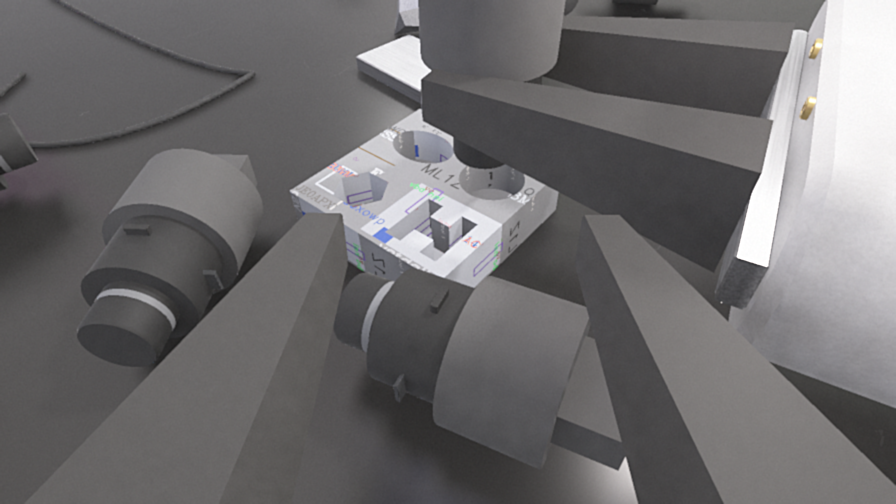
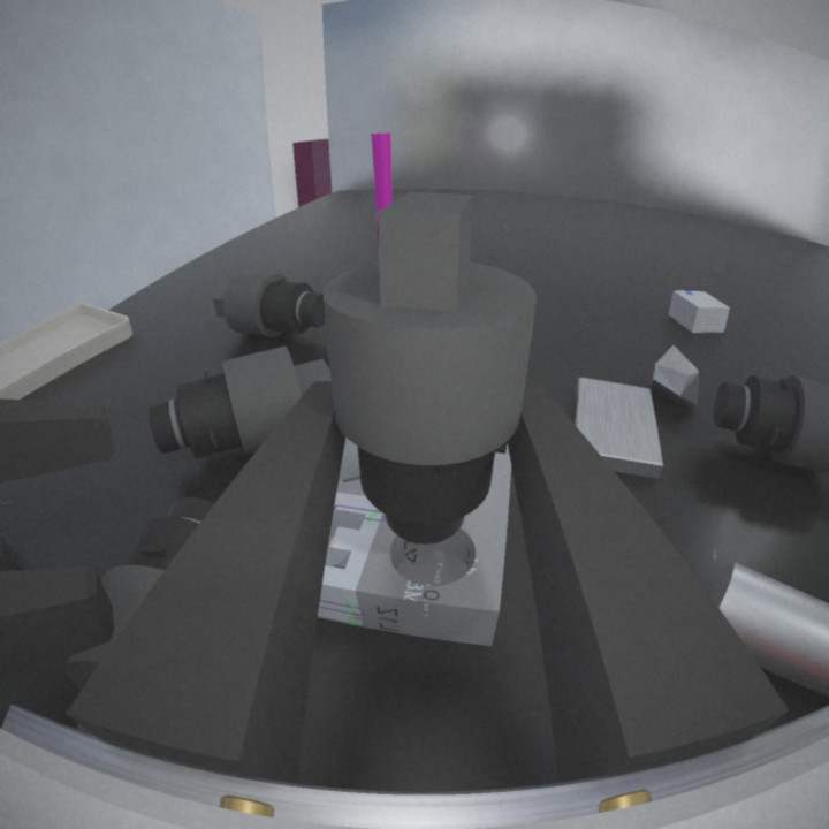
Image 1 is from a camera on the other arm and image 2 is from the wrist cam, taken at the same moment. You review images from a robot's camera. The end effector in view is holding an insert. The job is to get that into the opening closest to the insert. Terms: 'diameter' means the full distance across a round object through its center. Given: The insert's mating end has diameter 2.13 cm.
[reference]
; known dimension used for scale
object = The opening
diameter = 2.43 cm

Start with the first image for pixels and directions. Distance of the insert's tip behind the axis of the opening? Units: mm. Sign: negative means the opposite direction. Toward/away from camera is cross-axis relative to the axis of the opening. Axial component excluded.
-0.8
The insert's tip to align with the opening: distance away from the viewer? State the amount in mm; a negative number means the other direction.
0.8
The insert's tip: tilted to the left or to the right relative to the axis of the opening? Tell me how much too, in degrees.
1° left
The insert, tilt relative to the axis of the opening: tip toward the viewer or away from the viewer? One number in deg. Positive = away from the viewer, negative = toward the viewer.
-1
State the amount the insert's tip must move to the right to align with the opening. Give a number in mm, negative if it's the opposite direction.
3.3
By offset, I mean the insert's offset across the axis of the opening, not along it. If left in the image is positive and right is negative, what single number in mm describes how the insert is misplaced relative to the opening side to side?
+3.3 mm
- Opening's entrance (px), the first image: (491, 178)
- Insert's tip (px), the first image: (483, 152)
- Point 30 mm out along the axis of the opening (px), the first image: (495, 105)
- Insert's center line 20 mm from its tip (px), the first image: (486, 99)
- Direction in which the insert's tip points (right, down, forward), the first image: [0.01, 0.72, 0.69]
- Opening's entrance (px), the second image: (432, 551)
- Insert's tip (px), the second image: (424, 515)
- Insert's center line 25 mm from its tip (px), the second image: (426, 442)
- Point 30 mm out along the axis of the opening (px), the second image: (432, 472)
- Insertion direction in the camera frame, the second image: [0.02, 0.83, 0.56]
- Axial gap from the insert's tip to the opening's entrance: 12.1 mm
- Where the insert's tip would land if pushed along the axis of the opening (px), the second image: (425, 544)
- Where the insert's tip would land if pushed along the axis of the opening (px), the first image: (482, 180)
